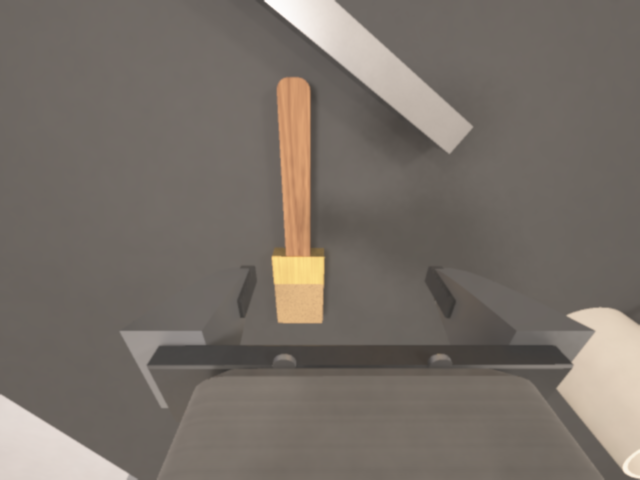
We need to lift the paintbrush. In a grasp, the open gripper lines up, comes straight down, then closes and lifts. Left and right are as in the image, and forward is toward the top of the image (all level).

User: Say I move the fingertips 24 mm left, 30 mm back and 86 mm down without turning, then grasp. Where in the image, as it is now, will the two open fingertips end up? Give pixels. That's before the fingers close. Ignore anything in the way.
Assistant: (253, 236) and (344, 236)

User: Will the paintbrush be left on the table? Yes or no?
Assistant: No

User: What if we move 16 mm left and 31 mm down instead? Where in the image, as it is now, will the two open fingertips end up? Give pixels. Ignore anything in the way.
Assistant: (237, 236) and (372, 236)

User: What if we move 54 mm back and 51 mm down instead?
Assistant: (281, 291) and (382, 291)

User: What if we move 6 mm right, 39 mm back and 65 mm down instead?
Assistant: (291, 261) and (389, 261)

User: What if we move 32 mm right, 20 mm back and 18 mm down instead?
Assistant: (331, 282) and (467, 283)

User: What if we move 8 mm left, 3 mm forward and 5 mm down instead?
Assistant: (238, 260) and (403, 261)

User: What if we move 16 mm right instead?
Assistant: (294, 273) and (463, 273)

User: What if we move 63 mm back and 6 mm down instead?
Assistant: (272, 358) and (398, 358)
